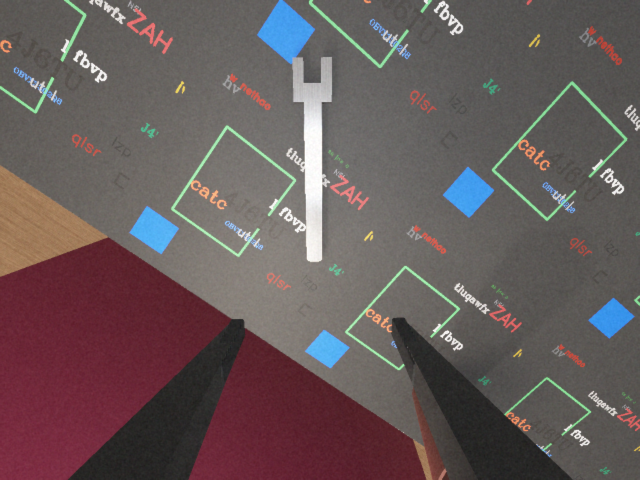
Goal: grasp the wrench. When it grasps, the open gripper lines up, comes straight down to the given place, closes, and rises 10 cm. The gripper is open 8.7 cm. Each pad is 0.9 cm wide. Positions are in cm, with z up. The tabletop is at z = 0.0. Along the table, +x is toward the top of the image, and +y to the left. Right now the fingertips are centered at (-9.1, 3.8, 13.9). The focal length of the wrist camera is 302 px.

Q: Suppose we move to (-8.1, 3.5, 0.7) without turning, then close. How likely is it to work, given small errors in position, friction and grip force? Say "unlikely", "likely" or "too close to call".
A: too close to call

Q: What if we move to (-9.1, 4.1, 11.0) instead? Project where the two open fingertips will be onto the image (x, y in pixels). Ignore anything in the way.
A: (250, 304) and (377, 303)

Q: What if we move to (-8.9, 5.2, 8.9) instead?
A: (242, 289) and (358, 288)

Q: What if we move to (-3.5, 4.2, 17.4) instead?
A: (209, 256) and (409, 254)

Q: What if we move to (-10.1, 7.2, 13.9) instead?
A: (190, 343) and (334, 341)
